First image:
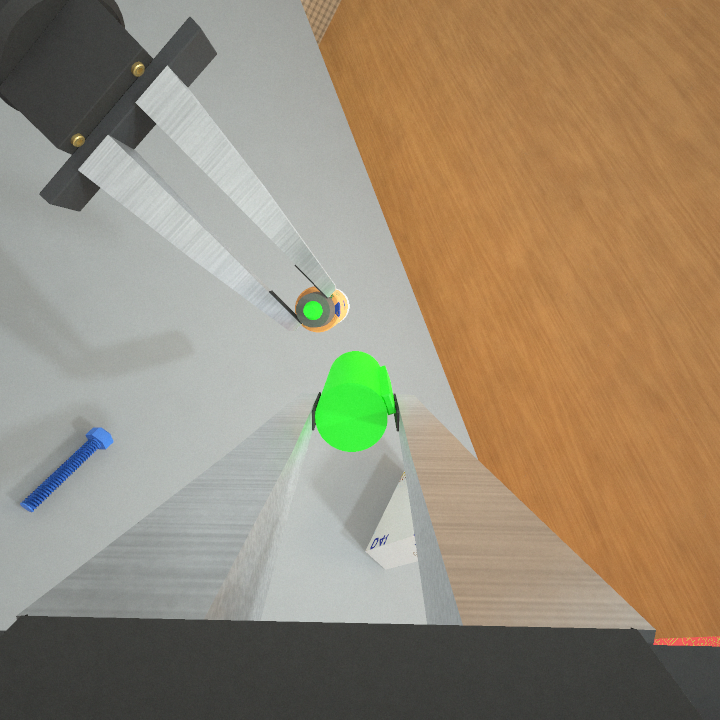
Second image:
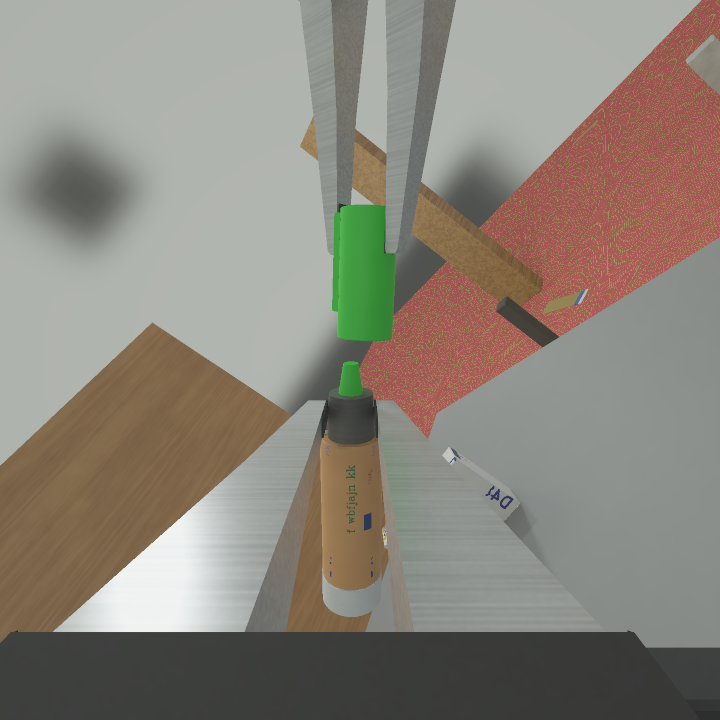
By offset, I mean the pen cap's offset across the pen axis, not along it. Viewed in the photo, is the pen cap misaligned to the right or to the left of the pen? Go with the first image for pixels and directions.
Right
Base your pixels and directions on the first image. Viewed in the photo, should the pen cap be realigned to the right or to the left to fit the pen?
Left
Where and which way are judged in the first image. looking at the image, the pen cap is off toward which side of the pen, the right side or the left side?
the right side
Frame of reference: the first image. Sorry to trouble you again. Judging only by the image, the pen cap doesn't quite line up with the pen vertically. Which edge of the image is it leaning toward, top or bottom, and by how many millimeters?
Bottom, 25.1 mm
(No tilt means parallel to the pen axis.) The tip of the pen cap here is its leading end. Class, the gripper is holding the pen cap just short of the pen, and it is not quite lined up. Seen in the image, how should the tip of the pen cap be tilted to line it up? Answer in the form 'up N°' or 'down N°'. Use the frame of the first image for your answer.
down 4°
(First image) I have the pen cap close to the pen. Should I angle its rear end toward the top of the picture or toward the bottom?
Top
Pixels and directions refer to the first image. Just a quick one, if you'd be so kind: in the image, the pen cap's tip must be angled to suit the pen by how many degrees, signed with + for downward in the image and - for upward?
+4°
